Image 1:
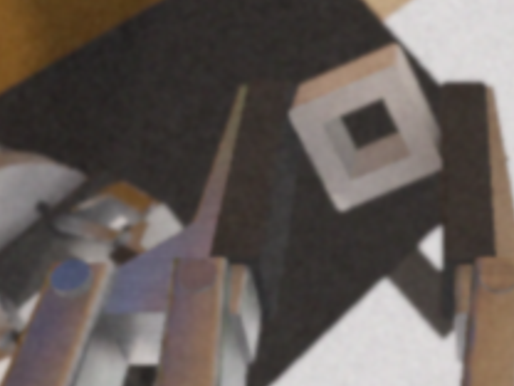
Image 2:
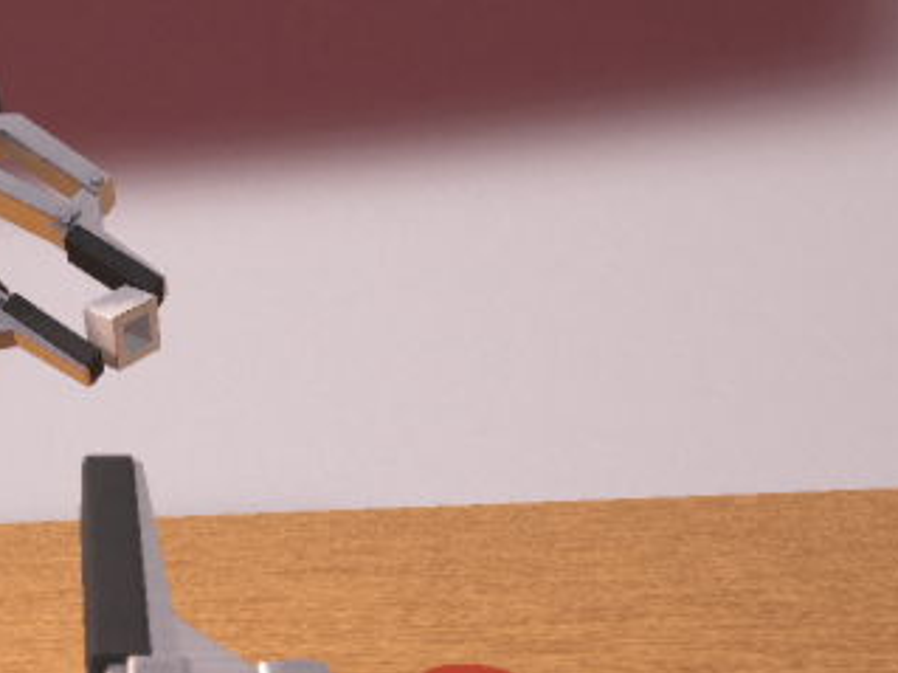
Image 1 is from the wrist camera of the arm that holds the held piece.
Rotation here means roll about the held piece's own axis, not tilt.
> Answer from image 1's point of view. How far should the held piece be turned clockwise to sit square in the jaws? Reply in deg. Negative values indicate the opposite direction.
24.0
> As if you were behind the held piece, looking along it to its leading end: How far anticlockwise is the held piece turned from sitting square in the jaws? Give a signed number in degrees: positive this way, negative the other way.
24.0
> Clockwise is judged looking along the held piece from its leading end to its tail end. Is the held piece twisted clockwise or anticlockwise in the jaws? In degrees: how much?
24.0° clockwise
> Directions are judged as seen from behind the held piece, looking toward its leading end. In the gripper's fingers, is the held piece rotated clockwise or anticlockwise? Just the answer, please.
Anticlockwise
